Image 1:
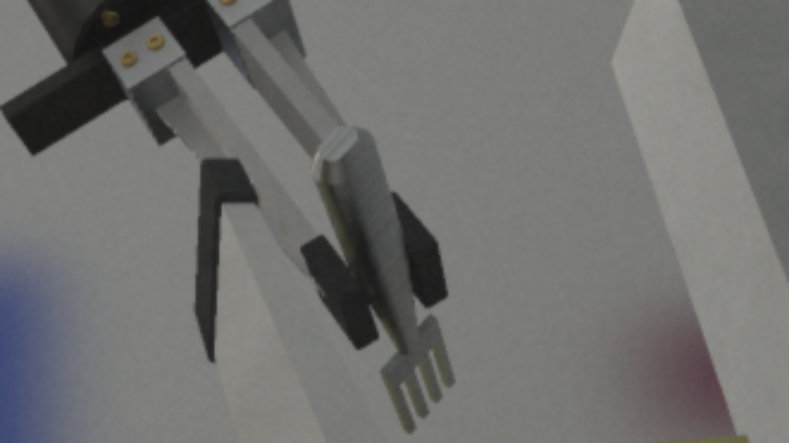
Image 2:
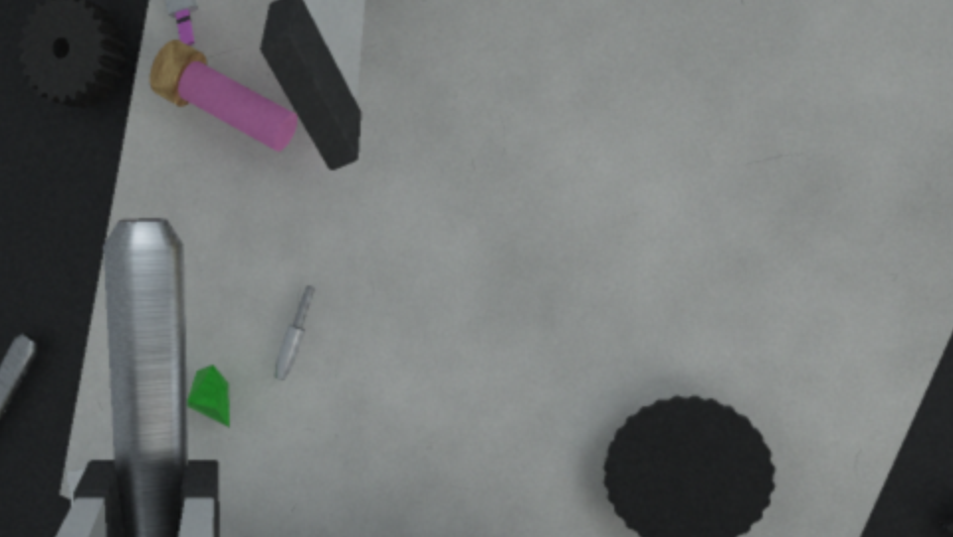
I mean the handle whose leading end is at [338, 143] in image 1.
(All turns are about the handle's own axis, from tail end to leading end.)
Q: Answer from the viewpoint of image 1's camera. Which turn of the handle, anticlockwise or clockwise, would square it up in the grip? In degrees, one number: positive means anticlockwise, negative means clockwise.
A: -18
